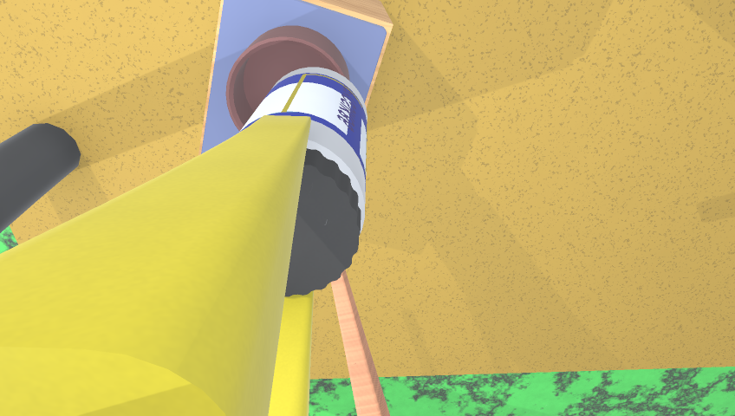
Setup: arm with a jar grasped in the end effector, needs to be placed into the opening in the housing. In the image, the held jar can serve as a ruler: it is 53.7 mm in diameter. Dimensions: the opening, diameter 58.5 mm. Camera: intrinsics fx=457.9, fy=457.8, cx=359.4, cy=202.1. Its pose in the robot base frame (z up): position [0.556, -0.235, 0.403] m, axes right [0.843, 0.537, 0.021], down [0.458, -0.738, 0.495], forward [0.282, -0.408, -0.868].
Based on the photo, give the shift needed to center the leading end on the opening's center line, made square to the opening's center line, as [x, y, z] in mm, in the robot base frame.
[-16.2, -2.4, 0.0]

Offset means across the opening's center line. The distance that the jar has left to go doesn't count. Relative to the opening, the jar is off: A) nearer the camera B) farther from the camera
B

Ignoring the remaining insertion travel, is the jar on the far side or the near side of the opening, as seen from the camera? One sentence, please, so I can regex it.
It is on the far side.

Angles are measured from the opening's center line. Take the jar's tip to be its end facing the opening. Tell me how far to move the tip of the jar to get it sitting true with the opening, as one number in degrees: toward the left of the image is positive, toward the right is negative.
3°

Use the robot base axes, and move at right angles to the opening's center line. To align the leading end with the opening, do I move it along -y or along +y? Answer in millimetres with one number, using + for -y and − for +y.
2

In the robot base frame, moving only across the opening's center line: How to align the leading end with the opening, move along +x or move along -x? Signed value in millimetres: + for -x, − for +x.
16

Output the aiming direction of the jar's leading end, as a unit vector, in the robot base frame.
[0.05, 0.01, -1.00]

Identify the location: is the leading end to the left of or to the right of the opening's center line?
right
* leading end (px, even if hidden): (316, 118)
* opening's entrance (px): (288, 101)
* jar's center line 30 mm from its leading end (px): (309, 138)
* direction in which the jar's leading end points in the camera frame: [0.02, -0.48, 0.88]
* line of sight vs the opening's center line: 19°
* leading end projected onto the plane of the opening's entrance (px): (317, 113)
